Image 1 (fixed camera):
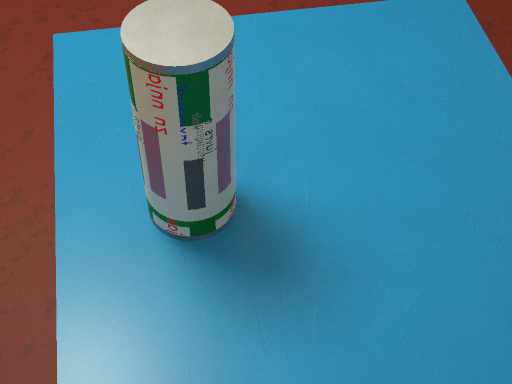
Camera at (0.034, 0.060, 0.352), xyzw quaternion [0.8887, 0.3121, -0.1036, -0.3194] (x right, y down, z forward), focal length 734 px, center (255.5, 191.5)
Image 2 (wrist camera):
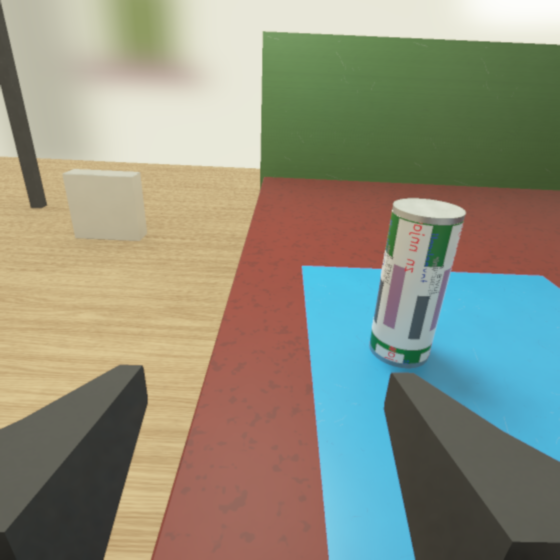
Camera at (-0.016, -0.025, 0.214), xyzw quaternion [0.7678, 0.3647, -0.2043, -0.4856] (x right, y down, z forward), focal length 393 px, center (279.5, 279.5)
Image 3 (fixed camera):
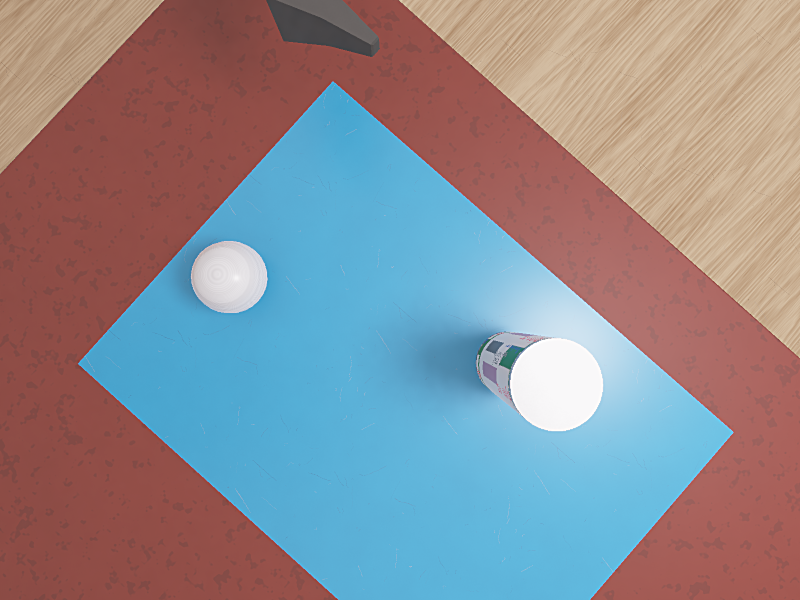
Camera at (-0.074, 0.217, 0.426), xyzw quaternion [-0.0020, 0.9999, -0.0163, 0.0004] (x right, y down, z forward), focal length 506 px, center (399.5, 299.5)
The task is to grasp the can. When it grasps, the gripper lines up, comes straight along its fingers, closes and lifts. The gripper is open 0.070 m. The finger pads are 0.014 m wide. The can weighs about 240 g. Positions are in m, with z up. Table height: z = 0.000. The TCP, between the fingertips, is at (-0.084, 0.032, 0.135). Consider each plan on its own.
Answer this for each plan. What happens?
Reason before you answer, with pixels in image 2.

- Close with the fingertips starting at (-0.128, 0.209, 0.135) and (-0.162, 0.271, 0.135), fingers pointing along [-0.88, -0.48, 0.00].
Open fingertips: (440, 230) and (441, 204)
Their height above the table: 0.135 m
Way in: a finger hits the can at (458, 213).
Answer: A finger hits the can on the way in.

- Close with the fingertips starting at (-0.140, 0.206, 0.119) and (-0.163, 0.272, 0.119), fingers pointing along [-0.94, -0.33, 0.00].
Open fingertips: (415, 249) and (435, 223)
Their height above the table: 0.119 m
Way in: a finger hits the can at (457, 220).
Answer: A finger hits the can on the way in.

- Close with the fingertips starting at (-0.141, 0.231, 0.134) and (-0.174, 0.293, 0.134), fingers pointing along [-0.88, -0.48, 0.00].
Open fingertips: (439, 221) and (440, 198)
Their height above the table: 0.134 m
Way in: clear.
The fingers overlap it by 0.018 m from their tips.
Width at the pads: 0.049 m
Once gripped, the pads press on it about 20° from head-on.
Weight: about 240 g
Center of mass: (412, 285)
The pads can hold that.
Answer: It's held firmly, and lifts cleanly.

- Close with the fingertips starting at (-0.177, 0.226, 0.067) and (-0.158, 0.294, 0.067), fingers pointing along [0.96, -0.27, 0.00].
Open fingertips: (377, 289) and (441, 276)
Their height above the table: 0.067 m
Way in: clear.
The fingers overlap it by 0.022 m from their tips.
Width at the pads: 0.051 m
Once gripped, the pads press on it about 10° from head-on.
Weight: about 240 g
Center of mass: (412, 285)
The pads can hold that.
Answer: It's held firmly, and lifts cleanly.

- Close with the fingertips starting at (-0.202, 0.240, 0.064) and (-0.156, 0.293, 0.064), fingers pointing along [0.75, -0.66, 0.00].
Open fingertips: (363, 277) and (442, 280)
Their height above the table: 0.064 m
Way in: clear.
The fingers overlap it by 0.009 m from their tips.
They meet a corner or a slope.
That's too steep for friction to hold.
Answer: It slips out as the fingers close.
